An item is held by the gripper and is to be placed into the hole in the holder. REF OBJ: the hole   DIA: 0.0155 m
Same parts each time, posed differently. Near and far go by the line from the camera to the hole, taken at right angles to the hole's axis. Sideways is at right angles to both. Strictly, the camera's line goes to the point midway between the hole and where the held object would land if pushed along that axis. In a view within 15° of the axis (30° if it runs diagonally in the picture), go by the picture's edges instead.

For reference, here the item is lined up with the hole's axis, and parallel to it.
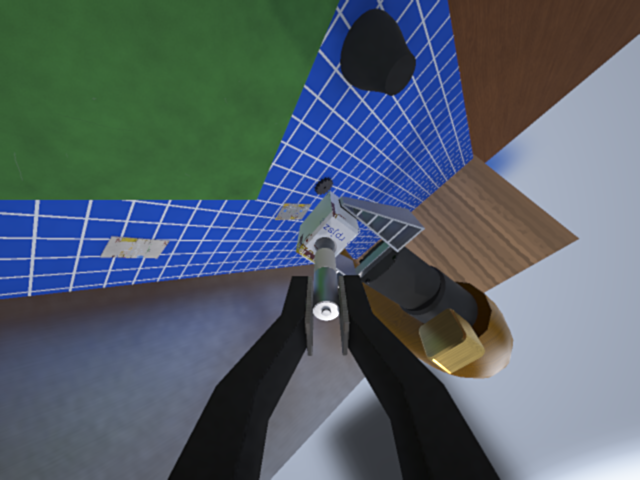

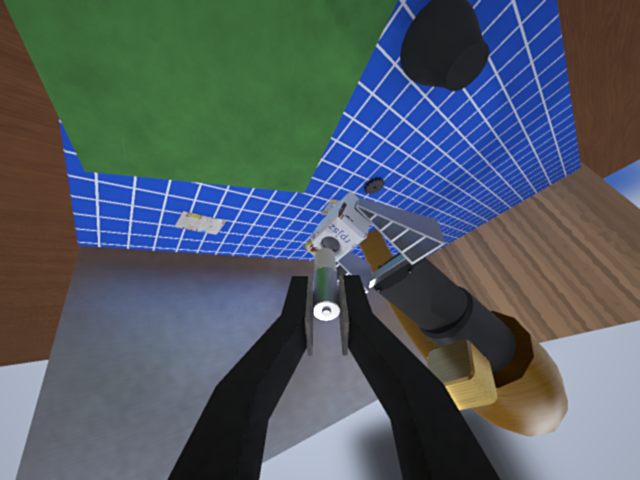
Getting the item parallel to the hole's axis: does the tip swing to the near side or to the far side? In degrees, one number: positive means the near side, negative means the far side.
7

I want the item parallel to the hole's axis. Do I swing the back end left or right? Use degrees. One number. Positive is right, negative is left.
-16

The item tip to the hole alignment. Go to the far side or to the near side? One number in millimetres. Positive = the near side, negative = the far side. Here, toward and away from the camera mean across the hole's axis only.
0

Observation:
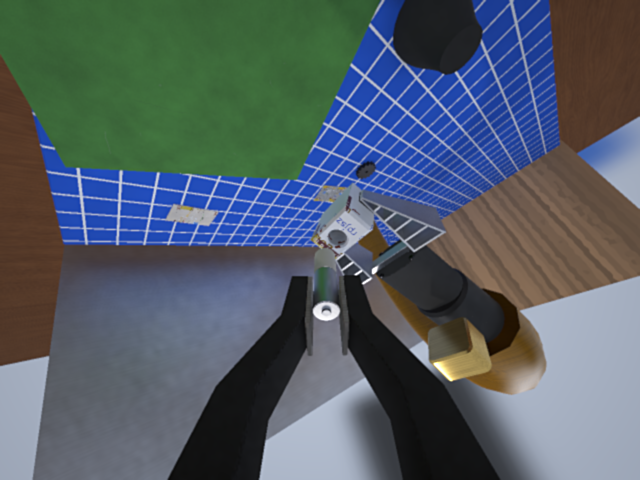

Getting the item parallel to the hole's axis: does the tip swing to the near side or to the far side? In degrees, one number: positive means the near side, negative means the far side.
8

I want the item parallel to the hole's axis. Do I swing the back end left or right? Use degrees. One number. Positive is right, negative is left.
-12

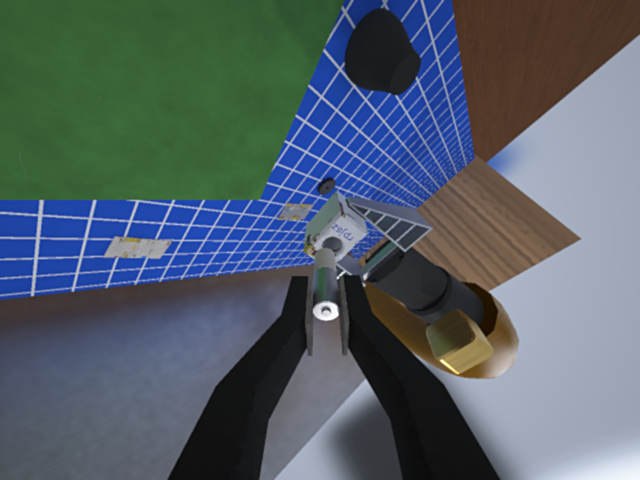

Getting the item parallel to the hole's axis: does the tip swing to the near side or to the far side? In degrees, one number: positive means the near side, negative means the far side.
0

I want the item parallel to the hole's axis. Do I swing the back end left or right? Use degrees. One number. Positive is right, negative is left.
0

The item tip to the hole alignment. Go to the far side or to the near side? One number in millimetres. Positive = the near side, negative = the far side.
0

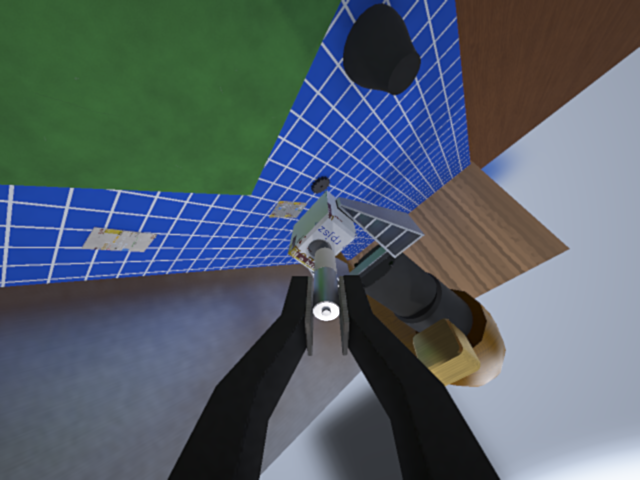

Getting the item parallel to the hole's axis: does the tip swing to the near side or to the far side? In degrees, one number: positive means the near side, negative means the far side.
0

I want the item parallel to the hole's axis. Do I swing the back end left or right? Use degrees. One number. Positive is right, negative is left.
0

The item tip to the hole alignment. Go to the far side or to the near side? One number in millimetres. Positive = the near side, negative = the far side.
3

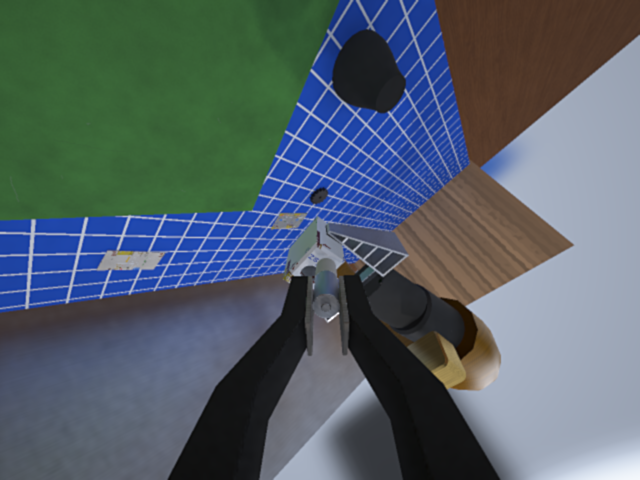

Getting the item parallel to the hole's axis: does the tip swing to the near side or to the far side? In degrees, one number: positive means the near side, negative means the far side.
14

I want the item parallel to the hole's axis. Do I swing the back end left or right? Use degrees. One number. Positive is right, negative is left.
2

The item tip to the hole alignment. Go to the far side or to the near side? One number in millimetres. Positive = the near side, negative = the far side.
-13

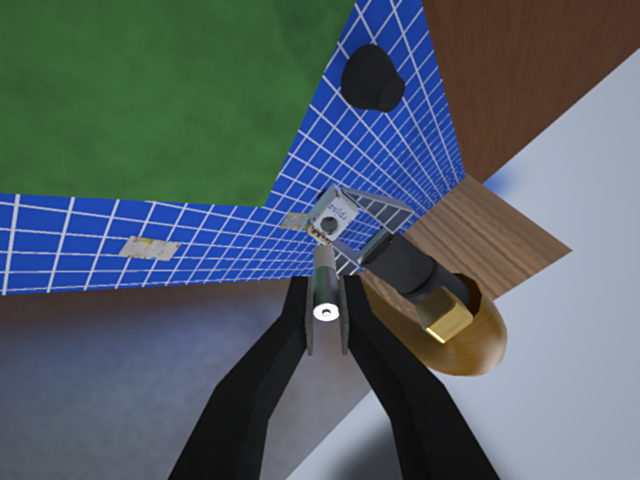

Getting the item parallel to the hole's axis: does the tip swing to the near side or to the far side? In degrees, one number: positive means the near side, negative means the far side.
-10

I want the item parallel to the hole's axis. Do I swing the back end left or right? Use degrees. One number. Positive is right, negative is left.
0

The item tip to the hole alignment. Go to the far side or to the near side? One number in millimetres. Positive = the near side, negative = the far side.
3
